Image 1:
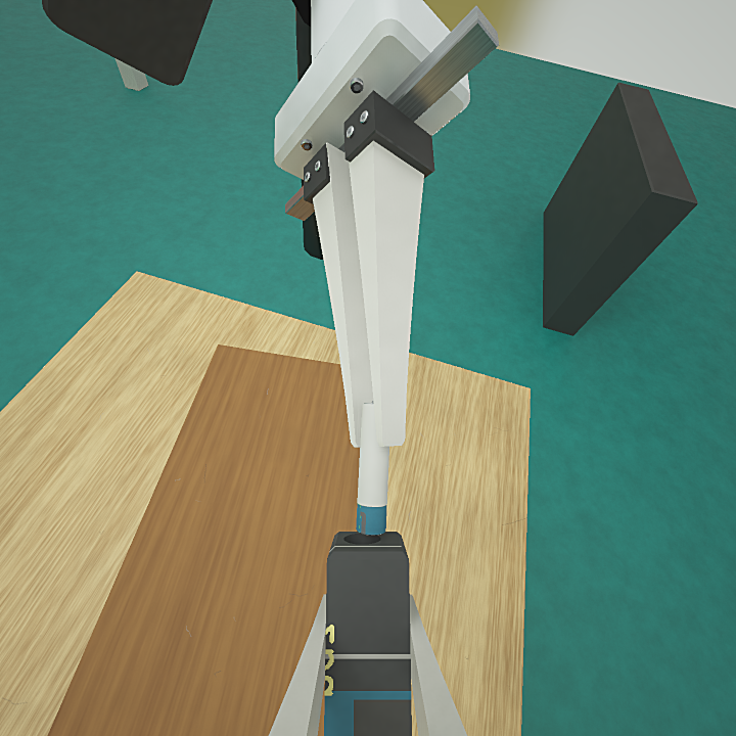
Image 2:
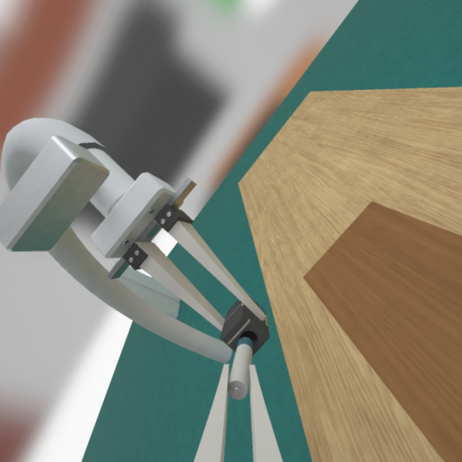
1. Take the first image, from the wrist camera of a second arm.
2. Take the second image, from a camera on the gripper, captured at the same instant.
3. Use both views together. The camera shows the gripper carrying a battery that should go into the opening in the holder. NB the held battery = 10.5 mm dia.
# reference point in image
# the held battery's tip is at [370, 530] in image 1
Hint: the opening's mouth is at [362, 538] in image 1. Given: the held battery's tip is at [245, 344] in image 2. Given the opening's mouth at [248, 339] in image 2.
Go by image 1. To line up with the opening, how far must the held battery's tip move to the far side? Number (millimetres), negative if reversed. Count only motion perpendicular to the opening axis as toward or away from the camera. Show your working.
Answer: Image 1: tip at [370, 530], opening at [362, 538]
Image 2: tip at [245, 344], opening at [248, 339]
Let g be the gap along the axis, d the offset away from image 1's camera, and s the offset to the right in image 1
s ≈ 3.0 mm
In image 1 it looks 2.5 mm out along the axis: 0.96 g + 0.27 d = 2.5
In image 2 it looks -2.0 mm across the axis (right is positive): 0.78 d - 0.63 s = -2.0
Solving: g = 2.6 mm, d = -0.1 mm
So: 0.1

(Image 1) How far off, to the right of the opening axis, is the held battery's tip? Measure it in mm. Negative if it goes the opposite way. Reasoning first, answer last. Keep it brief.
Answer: Tip at [370, 530], opening at [362, 538]
Gap along the axis ≈ 2.6 mm
Pushed straight in, it lands at [370, 538]
Its miss has a component of 8.5 px right
Scale that way ≈ 2.88 px/mm
Offset = 8.5 / 2.88 = 3.0 mm
So: 3.0

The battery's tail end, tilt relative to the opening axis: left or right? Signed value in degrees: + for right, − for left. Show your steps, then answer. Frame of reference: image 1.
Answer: Tip at [370, 530]
30 mm back along its center line: [375, 443]
If it were straight, that would be at [370, 442]
The difference has a component of 4.1 px right
At about 2.78 px/mm, that's 4.1 / 2.78 = 1.5 mm
Its tail end leans asin(1.5 / 30) = 3° that way, so its tip points left
So: 3

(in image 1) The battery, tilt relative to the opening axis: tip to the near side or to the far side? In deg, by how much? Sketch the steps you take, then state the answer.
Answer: If it were straight, the battery would be seen about 75° from end-on
It's seen about 73° from end-on
Its tail end leans 75 - 73 = 2° to the near side, so its tip points to the far side
So: 2 degrees to the far side
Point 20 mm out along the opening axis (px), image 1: [362, 478]
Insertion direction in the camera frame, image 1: [0.00, 0.99, -0.16]
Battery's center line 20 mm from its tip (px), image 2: [242, 361]
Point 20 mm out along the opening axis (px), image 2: [248, 355]
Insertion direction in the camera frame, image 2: [0.09, -0.03, 1.00]
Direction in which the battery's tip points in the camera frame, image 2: [0.16, -0.04, 0.99]
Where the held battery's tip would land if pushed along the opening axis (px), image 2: [245, 342]

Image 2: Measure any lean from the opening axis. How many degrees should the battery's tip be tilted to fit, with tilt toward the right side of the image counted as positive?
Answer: -4°
